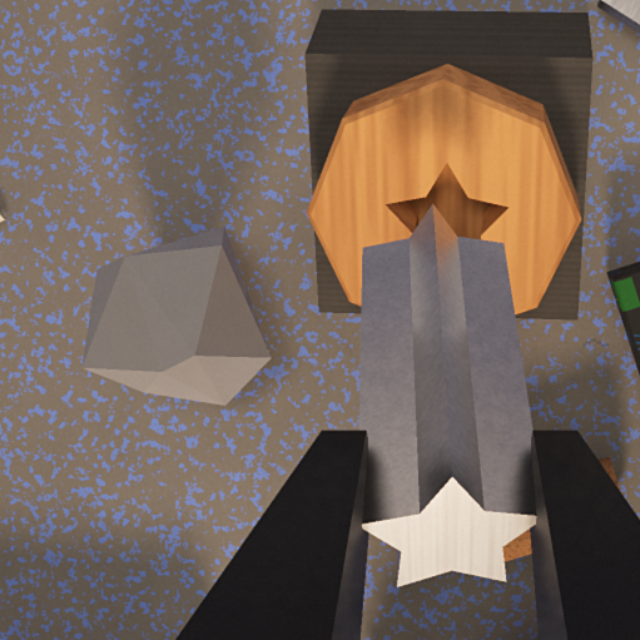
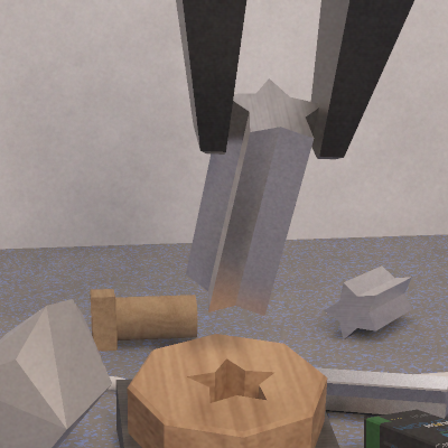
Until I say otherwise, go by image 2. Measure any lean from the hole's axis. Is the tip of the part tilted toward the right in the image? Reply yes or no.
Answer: no
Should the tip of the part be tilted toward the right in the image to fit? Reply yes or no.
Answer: yes
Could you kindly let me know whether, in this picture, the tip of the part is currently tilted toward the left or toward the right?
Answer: The tip is tilted toward the left.
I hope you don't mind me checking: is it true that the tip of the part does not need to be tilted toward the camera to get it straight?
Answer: No
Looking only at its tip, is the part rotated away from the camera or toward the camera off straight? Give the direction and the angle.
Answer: Away from the camera, 16°
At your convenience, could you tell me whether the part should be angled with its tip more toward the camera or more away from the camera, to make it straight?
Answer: Toward
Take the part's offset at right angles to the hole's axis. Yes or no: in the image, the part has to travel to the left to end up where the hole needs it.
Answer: No
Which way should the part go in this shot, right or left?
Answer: It should go right.
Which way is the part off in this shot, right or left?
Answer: It's off to the left.
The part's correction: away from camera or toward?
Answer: Toward the camera.
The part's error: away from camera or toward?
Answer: Away from the camera.
